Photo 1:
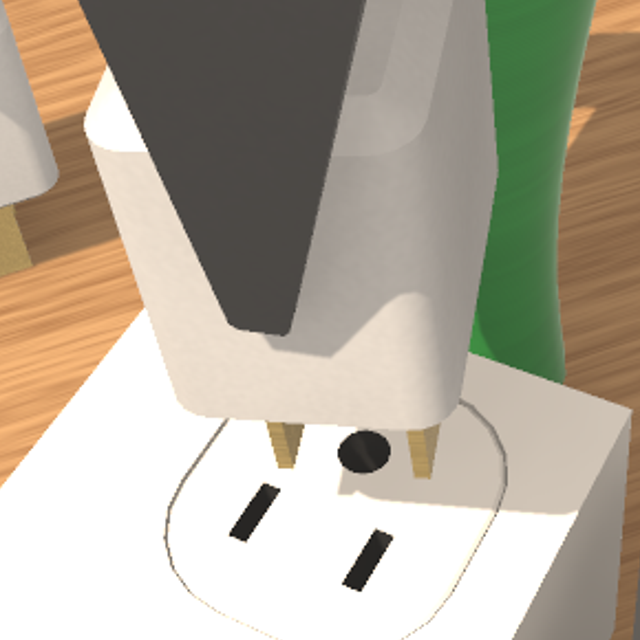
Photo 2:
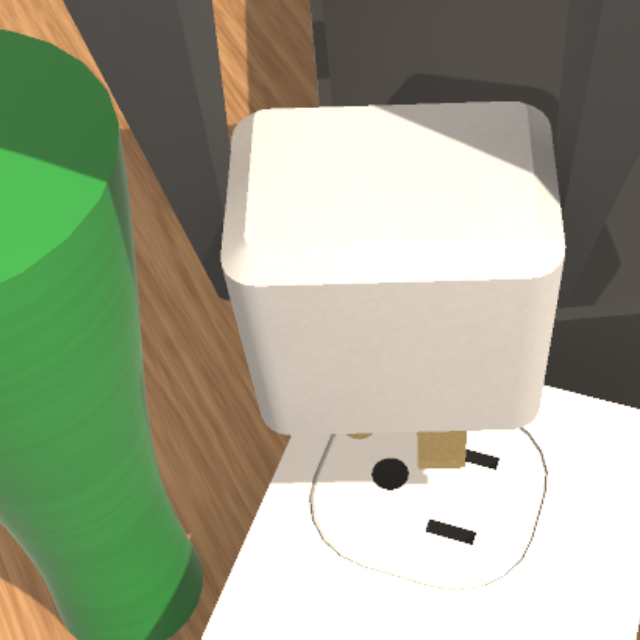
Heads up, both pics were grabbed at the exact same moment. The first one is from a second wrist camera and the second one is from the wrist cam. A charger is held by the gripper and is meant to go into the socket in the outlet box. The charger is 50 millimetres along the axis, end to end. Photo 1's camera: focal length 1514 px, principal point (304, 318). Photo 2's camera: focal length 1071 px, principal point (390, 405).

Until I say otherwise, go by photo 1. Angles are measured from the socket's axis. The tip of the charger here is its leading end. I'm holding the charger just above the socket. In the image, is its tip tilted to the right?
Yes
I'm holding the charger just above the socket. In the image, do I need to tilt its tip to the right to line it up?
No
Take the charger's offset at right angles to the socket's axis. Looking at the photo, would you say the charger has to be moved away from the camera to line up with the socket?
No
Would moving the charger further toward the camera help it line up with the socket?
Yes
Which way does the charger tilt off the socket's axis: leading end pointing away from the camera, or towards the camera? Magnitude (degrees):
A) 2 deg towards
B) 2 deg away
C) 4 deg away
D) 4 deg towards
A
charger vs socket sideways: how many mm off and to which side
4.5 mm, right
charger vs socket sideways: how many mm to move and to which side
4.5 mm, left
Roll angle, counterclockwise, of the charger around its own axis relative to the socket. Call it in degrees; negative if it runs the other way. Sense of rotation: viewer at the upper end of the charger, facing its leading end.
19
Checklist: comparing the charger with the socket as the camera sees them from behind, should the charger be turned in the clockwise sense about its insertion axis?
Yes
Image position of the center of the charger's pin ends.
(369, 405)
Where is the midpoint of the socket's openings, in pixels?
(336, 495)
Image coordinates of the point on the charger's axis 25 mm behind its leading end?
(332, 216)
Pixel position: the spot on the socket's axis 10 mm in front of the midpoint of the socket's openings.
(325, 436)
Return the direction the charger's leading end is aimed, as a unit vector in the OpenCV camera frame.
[0.15, 0.67, 0.73]
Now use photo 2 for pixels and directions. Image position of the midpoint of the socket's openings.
(429, 484)
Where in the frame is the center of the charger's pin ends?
(402, 425)
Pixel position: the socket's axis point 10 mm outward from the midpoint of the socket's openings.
(430, 448)
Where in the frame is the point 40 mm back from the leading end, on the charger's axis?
(393, 234)
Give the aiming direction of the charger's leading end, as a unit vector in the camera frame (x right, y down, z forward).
[0.03, 0.52, 0.85]
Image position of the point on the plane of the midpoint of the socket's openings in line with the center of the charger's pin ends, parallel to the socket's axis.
(402, 463)
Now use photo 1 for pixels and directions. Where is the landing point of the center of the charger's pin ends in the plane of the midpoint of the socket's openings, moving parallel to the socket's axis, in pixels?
(377, 468)
